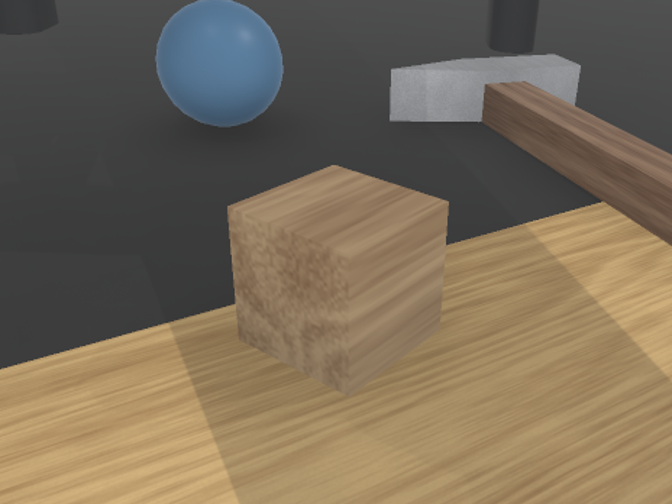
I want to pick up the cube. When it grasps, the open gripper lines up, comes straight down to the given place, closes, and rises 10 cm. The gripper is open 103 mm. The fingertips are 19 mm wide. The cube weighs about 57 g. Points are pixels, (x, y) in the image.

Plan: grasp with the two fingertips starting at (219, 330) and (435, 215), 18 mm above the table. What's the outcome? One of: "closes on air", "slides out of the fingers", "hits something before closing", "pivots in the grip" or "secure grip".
secure grip
